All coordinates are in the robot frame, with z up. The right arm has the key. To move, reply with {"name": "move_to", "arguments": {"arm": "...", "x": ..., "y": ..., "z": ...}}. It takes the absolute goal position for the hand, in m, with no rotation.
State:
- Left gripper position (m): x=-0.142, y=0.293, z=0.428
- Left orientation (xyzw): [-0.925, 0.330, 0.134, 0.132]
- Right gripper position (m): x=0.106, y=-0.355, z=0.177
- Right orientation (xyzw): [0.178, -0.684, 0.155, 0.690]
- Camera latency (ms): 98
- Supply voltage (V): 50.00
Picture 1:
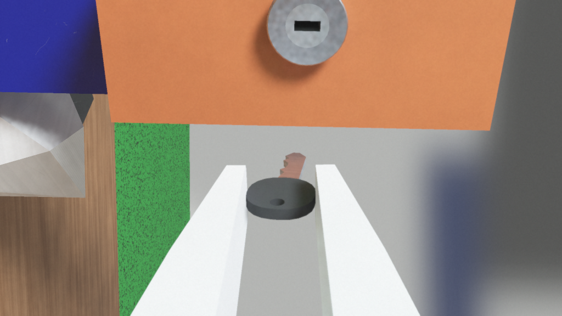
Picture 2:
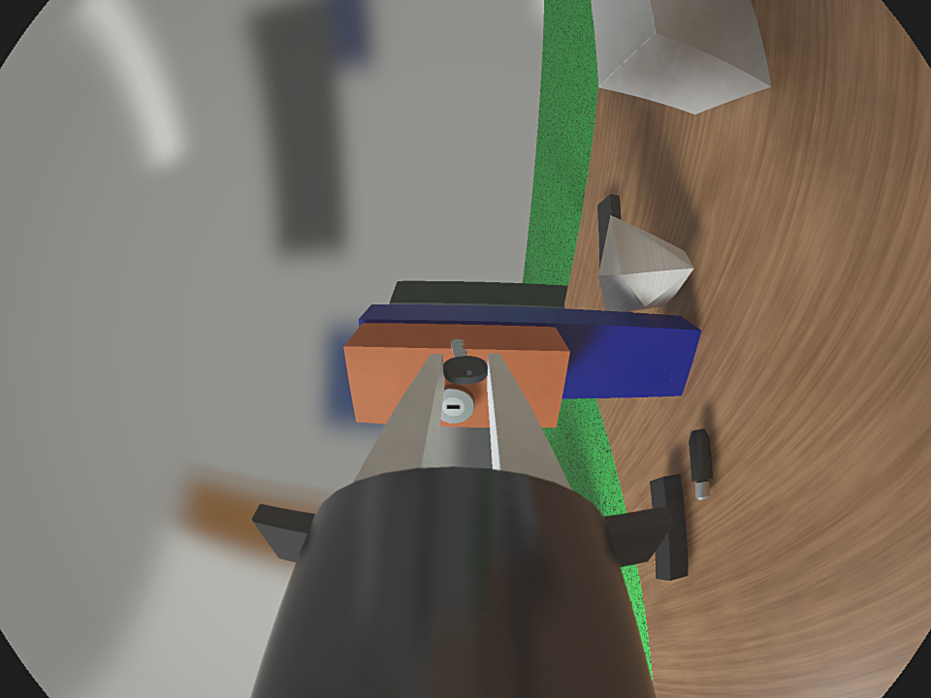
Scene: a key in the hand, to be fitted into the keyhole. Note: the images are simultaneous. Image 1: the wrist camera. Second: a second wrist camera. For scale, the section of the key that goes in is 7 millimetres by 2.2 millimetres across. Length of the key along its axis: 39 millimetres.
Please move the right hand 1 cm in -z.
{"name": "move_to", "arguments": {"arm": "right", "x": 0.106, "y": -0.355, "z": 0.167}}
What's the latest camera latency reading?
98 ms
